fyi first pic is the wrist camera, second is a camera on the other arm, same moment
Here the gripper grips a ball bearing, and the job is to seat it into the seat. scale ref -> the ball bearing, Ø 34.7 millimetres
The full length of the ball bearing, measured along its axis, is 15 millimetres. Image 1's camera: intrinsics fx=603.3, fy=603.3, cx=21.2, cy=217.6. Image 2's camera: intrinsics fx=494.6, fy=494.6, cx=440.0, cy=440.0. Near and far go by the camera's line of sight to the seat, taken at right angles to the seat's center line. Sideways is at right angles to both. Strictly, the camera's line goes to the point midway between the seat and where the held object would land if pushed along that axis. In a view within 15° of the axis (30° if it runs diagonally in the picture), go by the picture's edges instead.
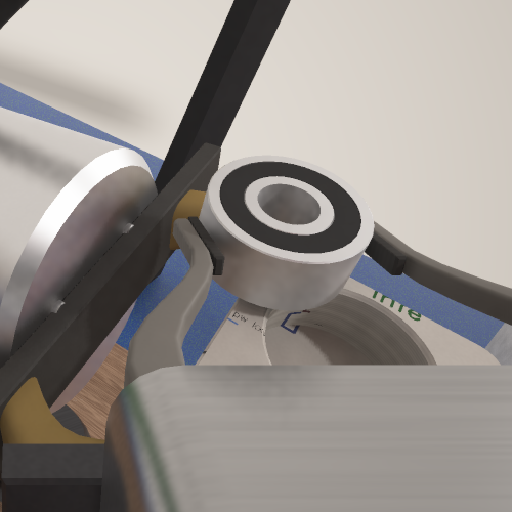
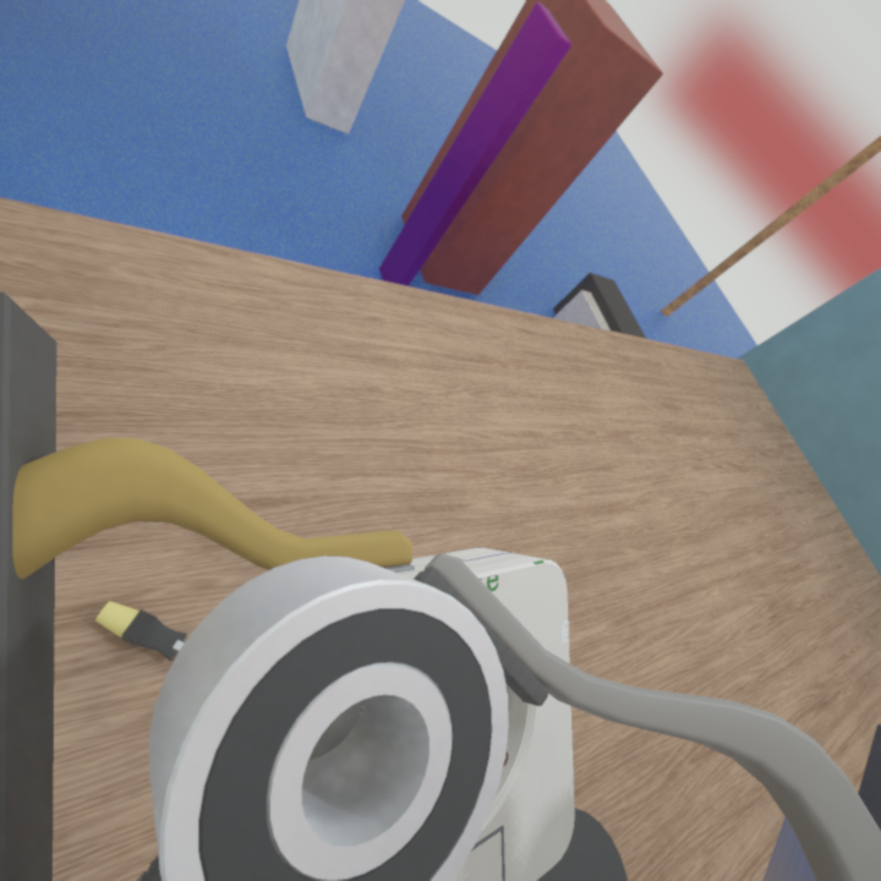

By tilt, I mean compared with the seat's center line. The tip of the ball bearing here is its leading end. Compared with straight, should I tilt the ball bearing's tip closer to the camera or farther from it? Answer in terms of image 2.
Closer to the camera.
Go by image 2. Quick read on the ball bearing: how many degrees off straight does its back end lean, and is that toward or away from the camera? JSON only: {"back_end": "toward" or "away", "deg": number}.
{"back_end": "toward", "deg": 4}
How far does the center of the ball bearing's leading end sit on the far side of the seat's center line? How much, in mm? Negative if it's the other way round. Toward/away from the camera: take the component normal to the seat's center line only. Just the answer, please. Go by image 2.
-26.9
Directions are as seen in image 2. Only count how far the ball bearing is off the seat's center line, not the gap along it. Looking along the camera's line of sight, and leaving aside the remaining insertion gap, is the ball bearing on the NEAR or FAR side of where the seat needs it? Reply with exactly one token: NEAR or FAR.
NEAR
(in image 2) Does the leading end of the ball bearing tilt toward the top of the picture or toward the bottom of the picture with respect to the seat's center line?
Up
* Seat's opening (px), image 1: (350,355)
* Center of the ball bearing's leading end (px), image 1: (268,251)
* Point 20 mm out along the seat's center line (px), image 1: (400,301)
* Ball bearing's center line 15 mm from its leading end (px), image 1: (288,205)
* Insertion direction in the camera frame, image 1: [-0.08, 0.68, 0.73]
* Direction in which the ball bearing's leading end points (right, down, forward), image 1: [0.00, 0.72, 0.70]
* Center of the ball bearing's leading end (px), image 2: (315,702)
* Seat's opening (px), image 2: (457,725)
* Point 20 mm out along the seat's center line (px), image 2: (561,790)
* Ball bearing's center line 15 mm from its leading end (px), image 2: (368,765)
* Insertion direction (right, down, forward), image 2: [-0.62, 0.05, 0.78]
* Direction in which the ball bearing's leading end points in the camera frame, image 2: [-0.55, 0.04, 0.84]
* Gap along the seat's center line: 3.3 mm
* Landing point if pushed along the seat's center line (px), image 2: (304,692)
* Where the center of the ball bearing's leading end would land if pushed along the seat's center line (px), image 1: (263,260)
